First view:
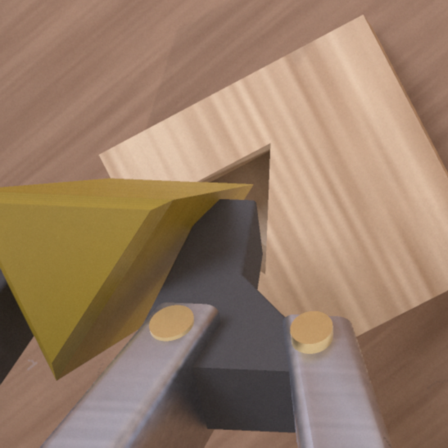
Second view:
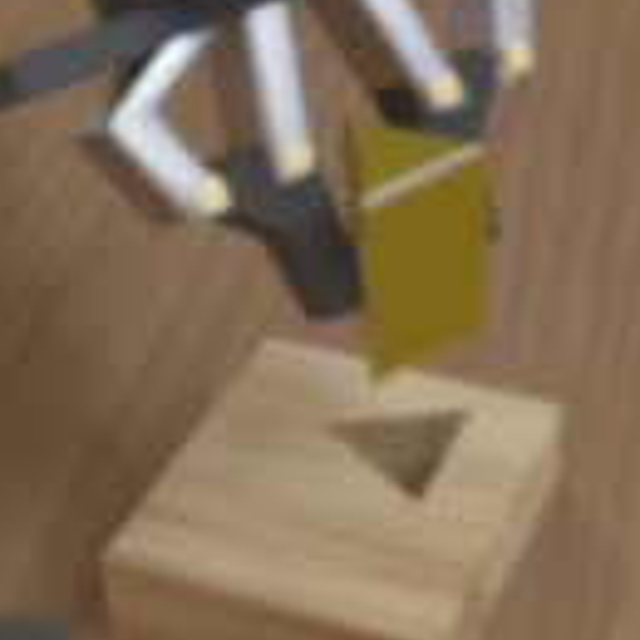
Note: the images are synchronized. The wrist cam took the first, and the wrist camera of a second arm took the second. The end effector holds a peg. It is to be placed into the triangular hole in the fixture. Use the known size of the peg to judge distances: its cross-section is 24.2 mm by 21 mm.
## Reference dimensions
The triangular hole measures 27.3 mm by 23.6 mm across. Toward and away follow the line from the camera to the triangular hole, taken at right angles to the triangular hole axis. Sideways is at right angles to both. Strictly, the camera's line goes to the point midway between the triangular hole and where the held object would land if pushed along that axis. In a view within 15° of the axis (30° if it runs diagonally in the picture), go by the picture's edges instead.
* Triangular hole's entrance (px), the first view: (230, 206)
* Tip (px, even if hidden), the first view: (182, 222)
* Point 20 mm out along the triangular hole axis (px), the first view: (192, 221)
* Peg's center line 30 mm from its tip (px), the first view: (90, 248)
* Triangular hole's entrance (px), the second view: (405, 444)
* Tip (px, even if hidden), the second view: (404, 338)
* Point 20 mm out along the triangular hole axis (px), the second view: (401, 354)
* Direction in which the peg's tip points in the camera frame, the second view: [-0.03, 0.72, 0.70]
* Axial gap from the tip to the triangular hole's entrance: 23.3 mm
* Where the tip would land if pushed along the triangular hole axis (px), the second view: (408, 444)
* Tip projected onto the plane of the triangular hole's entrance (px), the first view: (228, 204)

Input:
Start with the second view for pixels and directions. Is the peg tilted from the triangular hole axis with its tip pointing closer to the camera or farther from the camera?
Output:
Farther

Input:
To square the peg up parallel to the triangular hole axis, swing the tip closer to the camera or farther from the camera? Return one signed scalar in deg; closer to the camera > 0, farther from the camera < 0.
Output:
3.4

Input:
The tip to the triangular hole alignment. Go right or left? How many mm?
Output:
Left, 0.6 mm

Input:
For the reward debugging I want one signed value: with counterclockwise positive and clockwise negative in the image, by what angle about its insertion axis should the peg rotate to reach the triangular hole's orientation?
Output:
29.9°

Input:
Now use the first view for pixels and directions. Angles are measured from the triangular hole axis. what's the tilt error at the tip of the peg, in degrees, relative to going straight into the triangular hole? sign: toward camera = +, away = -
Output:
-2.9°
